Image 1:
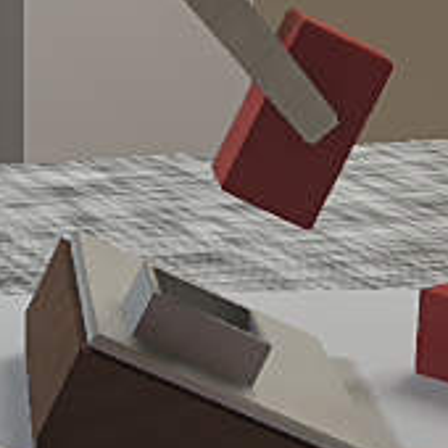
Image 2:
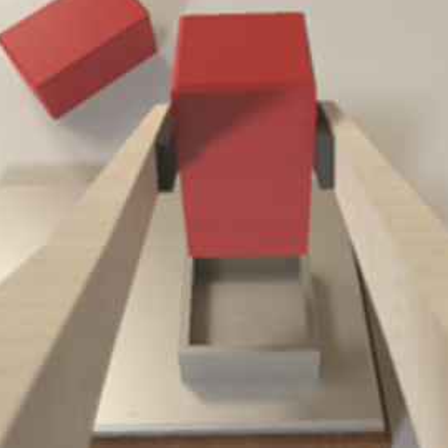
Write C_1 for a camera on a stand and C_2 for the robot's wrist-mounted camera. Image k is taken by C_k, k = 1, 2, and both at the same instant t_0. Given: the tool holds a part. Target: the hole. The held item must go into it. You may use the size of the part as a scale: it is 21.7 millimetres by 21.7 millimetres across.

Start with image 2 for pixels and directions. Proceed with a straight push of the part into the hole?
Yes. It's lined up and straight, so slide it straight in.
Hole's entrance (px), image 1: x=207, y=302
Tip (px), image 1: x=258, y=201
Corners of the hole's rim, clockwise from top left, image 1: x=152, y=265, x=250, y=310, x=263, y=339, x=161, y=293
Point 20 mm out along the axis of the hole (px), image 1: x=247, y=220
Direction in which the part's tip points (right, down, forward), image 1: [-0.43, 0.86, 0.27]
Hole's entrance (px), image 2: x=247, y=293
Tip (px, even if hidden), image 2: x=246, y=214
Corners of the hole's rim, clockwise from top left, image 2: x=192, y=249, x=299, y=247, x=309, y=343, x=187, y=346
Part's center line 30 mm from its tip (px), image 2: x=243, y=93
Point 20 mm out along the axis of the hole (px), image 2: x=245, y=232
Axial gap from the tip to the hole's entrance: 25.0 mm
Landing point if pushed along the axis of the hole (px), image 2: x=248, y=292
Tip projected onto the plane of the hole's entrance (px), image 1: x=208, y=302
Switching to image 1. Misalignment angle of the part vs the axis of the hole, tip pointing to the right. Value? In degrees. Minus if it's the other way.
-0.2
